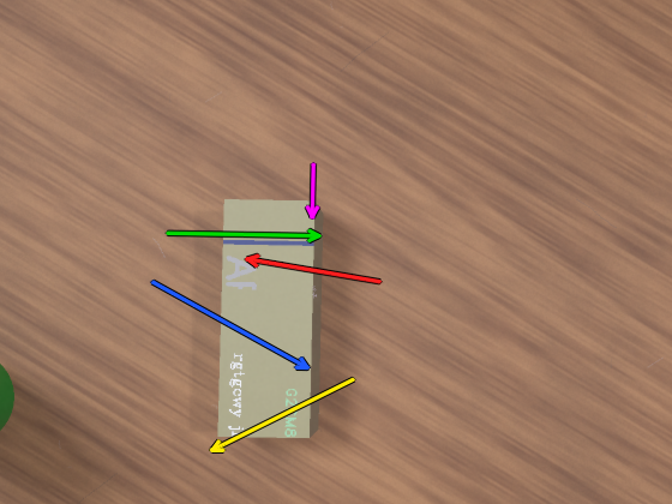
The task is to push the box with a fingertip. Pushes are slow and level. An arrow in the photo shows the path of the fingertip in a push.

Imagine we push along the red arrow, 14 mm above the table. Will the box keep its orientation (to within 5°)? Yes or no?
No
